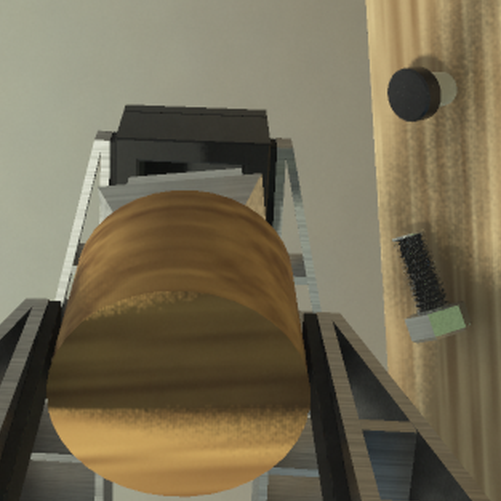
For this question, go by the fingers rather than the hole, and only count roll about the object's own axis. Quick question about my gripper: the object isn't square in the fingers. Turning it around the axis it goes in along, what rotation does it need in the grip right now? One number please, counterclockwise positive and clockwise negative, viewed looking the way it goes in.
-8°

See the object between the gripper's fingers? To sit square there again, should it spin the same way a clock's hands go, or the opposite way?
It should spin the same way as a clock's hands, by 8°.

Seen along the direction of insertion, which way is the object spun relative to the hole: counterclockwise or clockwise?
It's spun counterclockwise.

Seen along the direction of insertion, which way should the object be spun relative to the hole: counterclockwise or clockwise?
It should be spun clockwise.

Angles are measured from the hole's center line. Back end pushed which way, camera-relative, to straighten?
Toward the camera.

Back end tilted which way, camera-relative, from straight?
Away from the camera.

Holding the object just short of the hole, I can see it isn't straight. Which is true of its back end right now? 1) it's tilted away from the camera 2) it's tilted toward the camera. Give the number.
1

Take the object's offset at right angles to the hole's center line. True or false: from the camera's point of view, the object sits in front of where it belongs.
True

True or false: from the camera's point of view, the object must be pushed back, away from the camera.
True

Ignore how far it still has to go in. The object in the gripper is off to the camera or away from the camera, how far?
To the camera, 6 mm.
